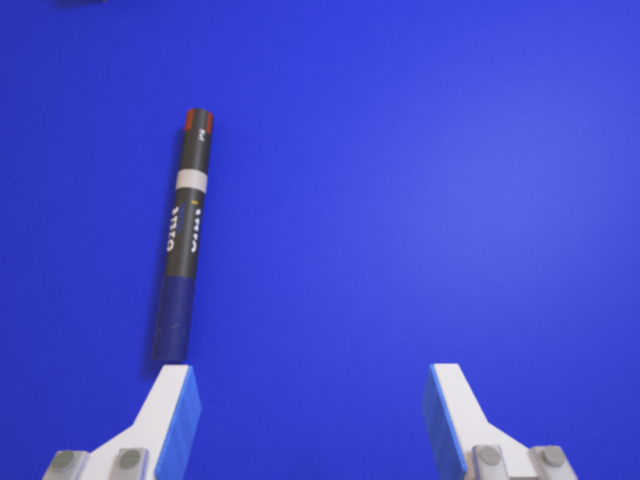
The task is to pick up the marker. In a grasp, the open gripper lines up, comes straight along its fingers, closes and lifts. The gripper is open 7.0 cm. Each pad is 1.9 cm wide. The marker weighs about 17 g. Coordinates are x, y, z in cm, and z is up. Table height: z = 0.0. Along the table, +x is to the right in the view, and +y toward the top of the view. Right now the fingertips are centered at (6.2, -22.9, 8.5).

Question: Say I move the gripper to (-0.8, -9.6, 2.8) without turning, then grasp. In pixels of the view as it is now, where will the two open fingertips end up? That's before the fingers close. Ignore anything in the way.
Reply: (117, 123) and (248, 124)

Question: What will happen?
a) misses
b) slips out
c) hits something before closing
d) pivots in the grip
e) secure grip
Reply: a

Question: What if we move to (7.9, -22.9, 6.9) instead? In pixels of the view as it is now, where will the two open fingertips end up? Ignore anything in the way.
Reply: (257, 386) and (459, 385)

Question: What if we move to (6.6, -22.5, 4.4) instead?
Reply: (234, 374) and (407, 373)

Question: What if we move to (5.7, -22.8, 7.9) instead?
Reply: (186, 384) and (404, 383)

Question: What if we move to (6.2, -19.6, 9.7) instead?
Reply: (197, 274) and (425, 274)

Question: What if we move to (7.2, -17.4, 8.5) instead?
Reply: (240, 220) and (439, 220)

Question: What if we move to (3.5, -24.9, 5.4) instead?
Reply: (137, 445) and (331, 443)
